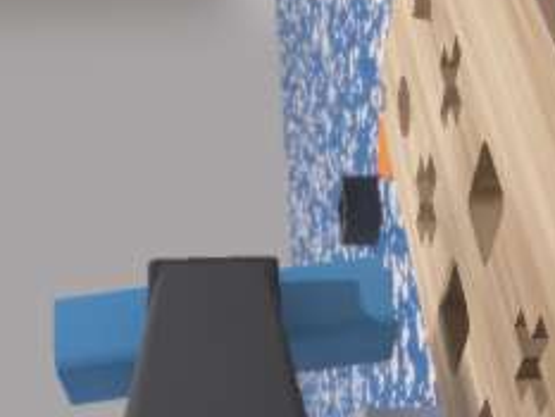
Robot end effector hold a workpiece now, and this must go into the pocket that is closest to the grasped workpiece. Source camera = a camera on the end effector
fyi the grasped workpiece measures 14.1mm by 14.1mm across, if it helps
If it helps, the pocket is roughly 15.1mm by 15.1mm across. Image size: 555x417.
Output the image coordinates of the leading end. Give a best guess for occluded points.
(385, 307)
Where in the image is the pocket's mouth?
(452, 317)
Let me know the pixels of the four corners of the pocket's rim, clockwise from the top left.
(452, 253), (470, 325), (453, 380), (437, 310)
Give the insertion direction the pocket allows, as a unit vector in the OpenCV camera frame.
[1.00, -0.03, 0.04]
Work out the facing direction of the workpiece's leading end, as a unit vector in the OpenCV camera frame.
[0.99, -0.14, 0.04]
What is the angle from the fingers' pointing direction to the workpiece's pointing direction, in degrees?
85°
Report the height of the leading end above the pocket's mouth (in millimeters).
11 mm
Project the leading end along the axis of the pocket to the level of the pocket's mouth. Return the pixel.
(454, 305)
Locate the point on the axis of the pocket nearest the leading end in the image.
(384, 319)
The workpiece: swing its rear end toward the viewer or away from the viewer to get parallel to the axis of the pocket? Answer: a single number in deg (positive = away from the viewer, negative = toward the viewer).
0
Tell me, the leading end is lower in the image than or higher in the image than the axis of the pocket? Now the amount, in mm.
Higher, 2 mm
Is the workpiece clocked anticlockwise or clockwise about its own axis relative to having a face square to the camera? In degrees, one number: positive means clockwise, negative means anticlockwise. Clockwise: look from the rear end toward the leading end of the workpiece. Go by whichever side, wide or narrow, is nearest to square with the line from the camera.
-33
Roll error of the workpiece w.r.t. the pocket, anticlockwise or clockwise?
Clockwise
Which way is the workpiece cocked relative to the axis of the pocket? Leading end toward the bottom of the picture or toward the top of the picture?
Up
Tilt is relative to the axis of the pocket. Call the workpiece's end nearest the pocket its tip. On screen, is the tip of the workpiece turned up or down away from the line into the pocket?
up
